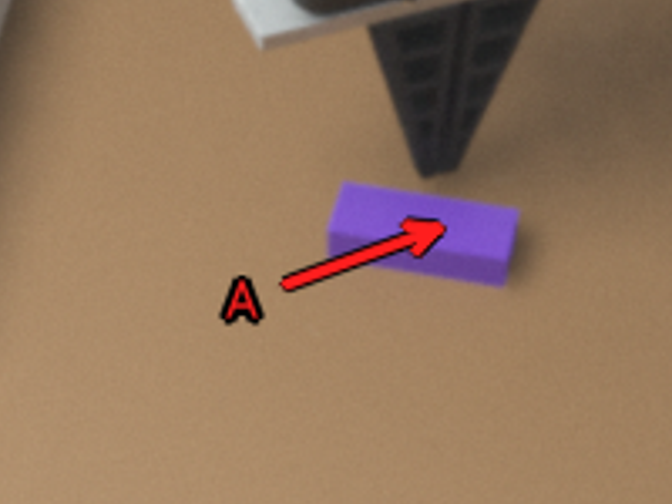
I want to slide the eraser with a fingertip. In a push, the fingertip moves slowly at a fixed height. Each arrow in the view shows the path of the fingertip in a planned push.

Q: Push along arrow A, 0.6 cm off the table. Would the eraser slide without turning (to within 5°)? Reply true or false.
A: false
